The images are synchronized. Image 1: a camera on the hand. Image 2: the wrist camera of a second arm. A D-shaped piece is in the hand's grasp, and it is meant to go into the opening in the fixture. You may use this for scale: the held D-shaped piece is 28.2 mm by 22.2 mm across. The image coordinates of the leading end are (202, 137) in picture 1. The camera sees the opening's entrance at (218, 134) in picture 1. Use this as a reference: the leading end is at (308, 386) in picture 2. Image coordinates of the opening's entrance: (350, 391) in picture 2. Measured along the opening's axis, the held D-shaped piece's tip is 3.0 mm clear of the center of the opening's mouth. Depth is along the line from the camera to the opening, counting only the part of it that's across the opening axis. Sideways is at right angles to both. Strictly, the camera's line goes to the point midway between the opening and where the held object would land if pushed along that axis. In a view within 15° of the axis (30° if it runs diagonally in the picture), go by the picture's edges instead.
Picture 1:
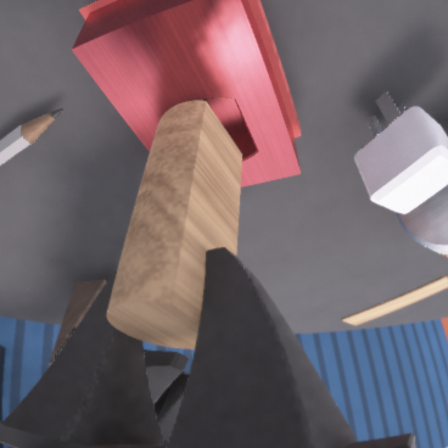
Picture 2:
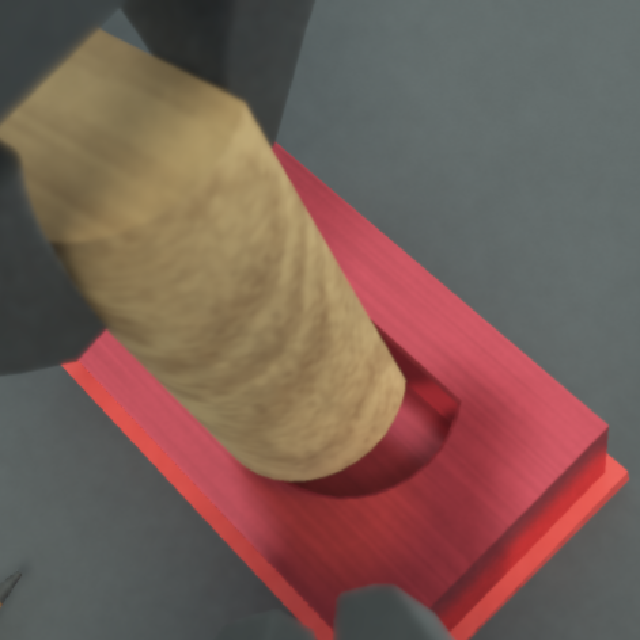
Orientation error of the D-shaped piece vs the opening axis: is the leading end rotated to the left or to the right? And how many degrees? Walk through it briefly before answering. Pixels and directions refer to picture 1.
Leading end at (202, 137)
50 mm back along its center line: (178, 286)
If it were straight, that would be at (199, 295)
The difference has a component of 20.4 px to the left
At about 4.34 px/mm, that's 20.4 / 4.34 = 4.7 mm
Its back end leans asin(4.7 / 50) = 5° that way, so its leading end points to the right
So: Right, 5°

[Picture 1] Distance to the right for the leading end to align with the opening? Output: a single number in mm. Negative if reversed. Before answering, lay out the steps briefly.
Leading end at (202, 137), opening at (218, 134)
Gap along the axis ≈ 3.0 mm
Pushed straight in, it lands at (202, 130)
Its miss has a component of 16.3 px to the left
Scale that way ≈ 3.18 px/mm
Offset = 16.3 / 3.18 = 5.1 mm
So: 5.1

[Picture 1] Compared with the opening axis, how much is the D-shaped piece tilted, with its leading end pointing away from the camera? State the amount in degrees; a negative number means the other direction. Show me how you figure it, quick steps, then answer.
If it were straight, the D-shaped piece would be seen about 48° from end-on
It's seen about 42° from end-on
Its back end leans 48 - 42 = 6° nearer to the camera, so its leading end points further from the camera
So: 6

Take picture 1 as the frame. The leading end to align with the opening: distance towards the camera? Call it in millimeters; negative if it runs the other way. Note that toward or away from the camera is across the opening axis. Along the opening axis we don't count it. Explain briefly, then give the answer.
Picture 1: leading end at (202, 137), opening at (218, 134)
Picture 2: leading end at (308, 386), opening at (350, 391)
Let g be the gap along the axis, d the offset away from picture 1's camera, and s the offset to the right in picture 1
s ≈ -5.1 mm
In picture 1 it looks 0.7 mm out along the axis: 0.73 g + 0.68 d + 0.02 s = 0.7
In picture 2 it looks 3.1 mm out along the axis: 0.42 g - 0.91 d = 3.1
Solving: g = 3.0 mm, d = -2.0 mm
So: -2.0

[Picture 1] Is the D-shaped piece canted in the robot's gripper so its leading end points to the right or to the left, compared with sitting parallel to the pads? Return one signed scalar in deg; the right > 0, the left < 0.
2

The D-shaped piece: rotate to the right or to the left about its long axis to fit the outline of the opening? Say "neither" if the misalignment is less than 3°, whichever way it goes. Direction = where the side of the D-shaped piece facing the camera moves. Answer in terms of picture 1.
Right
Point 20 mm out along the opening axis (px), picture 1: (219, 186)
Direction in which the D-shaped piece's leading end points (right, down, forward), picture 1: [0.09, -0.72, 0.68]
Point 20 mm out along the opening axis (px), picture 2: (324, 331)
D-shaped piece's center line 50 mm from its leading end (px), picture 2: (154, 181)
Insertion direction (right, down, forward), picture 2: [0.09, 0.44, 0.89]
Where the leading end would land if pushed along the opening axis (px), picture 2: (312, 394)
